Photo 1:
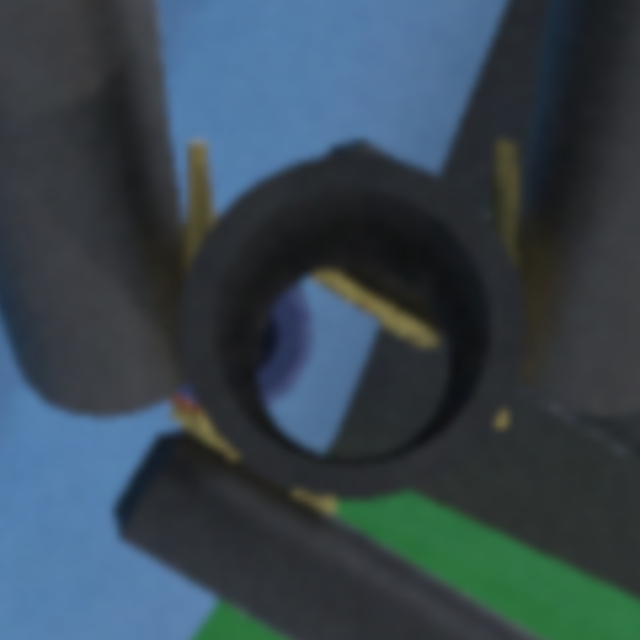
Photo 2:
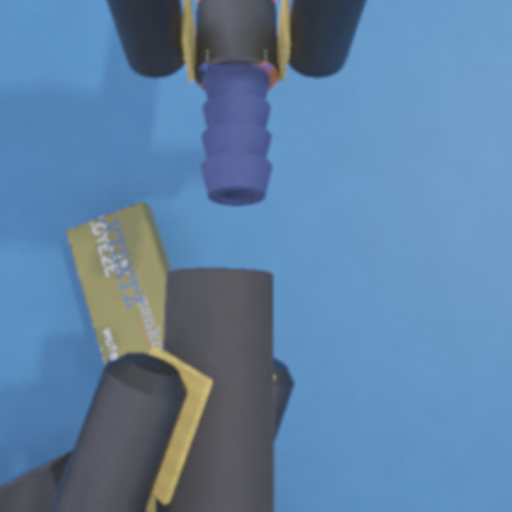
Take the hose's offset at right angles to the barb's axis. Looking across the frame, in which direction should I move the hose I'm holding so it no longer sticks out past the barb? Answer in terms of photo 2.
To the right.
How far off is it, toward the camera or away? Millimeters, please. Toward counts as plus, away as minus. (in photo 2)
+6 mm
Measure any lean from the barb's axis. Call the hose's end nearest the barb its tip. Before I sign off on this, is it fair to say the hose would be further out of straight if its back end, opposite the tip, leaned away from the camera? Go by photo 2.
Yes
